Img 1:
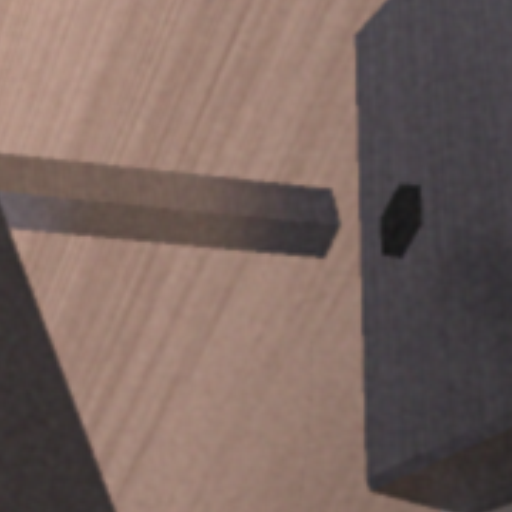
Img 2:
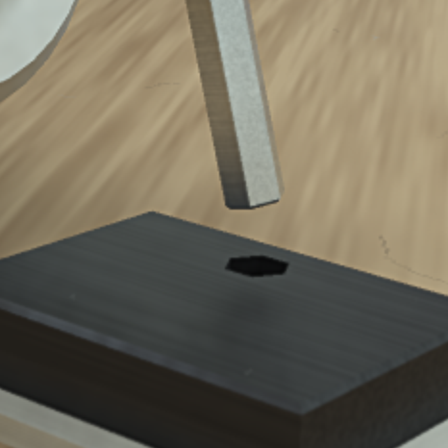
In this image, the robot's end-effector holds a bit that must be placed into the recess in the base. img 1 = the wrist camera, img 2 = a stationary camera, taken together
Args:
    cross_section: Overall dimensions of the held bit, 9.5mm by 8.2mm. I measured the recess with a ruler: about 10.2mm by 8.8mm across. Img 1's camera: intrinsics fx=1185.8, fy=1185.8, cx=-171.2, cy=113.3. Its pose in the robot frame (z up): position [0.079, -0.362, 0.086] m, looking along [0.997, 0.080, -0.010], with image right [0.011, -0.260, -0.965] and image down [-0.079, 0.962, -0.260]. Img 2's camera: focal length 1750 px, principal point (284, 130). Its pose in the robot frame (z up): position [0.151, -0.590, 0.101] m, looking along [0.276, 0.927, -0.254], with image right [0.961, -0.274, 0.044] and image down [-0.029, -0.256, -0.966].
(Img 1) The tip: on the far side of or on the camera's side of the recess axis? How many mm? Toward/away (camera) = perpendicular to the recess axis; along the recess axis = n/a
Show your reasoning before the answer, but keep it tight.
Img 1: tip at (320, 222), recess at (400, 220)
Img 2: tip at (256, 202), recess at (257, 266)
Let g be the gap along the axis, d the offset away from img 1's camera, and s the offset downward in img 1
s ≈ 2.7 mm
In img 1 it looks 8.1 mm out along the axis: 0.89 g + 0.45 d = 8.1
In img 2 it looks -0.5 mm across the axis (right is positive): 0.95 d - 0.32 s = -0.5
Solving: g = 8.9 mm, d = 0.4 mm
Answer: far side, 0.4 mm
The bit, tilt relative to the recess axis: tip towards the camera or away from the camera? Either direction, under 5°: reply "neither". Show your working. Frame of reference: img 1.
If it were straight, the bit would be seen about 66° from end-on
It's seen about 56° from end-on
Its tail end leans 66 - 56 = 10° towards the camera, so its tip points away from the camera
Answer: away
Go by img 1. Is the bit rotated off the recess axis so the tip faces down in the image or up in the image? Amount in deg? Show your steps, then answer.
Tip at (320, 222)
30 mm back along its center line: (82, 198)
If it were straight, that would be at (75, 156)
The difference has a component of 37.3 px down in the image
At about 8.67 px/mm, that's 37.3 / 8.67 = 4.3 mm
Its tail end leans asin(4.3 / 30) = 8° that way, so its tip points up in the image
Answer: up, 8°
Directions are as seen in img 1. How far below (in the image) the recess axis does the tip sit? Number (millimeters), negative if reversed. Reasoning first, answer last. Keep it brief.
Tip at (320, 222), recess at (400, 220)
Gap along the axis ≈ 8.9 mm
Pushed straight in, it lands at (393, 241)
Its miss has a component of 22.7 px down in the image
Scale that way ≈ 8.5 px/mm
Offset = 22.7 / 8.5 = 2.7 mm
Answer: 2.7
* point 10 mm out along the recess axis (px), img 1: (318, 198)
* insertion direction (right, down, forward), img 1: [0.97, 0.26, 0.01]
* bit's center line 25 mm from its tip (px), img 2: (224, 35)
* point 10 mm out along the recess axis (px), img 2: (259, 200)
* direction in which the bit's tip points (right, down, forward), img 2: [0.18, 0.97, 0.18]
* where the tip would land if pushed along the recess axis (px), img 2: (253, 260)
